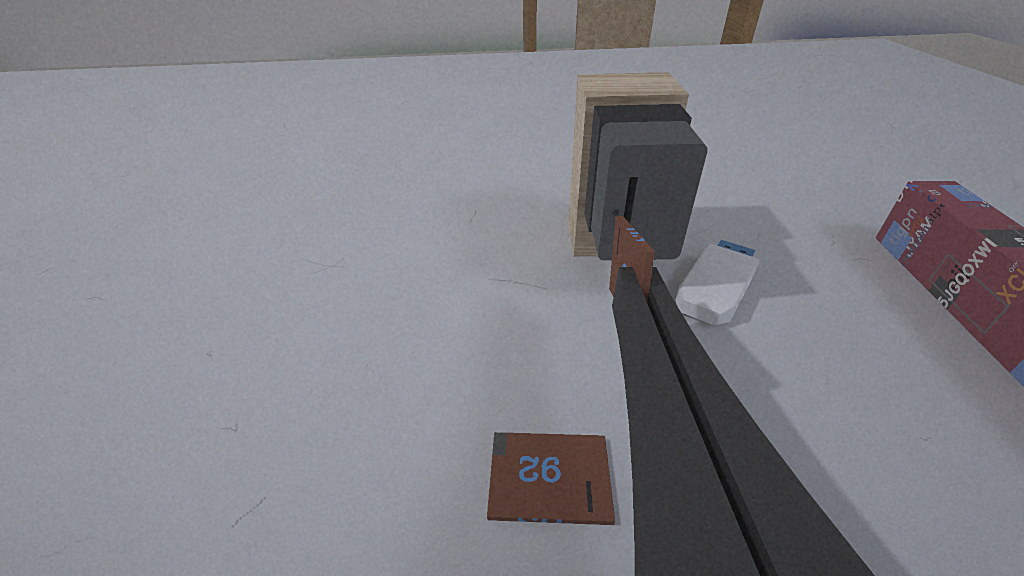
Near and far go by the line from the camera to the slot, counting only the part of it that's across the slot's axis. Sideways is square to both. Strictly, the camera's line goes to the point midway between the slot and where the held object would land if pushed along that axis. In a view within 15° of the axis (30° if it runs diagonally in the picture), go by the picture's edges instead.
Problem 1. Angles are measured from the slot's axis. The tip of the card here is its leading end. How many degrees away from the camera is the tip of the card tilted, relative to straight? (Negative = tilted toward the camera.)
14°
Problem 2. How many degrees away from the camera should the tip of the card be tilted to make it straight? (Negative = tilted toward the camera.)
-14°
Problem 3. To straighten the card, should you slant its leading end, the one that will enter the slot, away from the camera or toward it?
toward
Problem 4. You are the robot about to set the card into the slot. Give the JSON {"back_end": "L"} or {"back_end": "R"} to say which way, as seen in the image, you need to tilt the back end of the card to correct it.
{"back_end": "L"}
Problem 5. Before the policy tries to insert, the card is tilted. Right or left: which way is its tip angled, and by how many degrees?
Left, 7 degrees
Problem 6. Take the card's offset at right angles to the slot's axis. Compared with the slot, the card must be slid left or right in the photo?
Right
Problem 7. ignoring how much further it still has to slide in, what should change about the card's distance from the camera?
make it closer
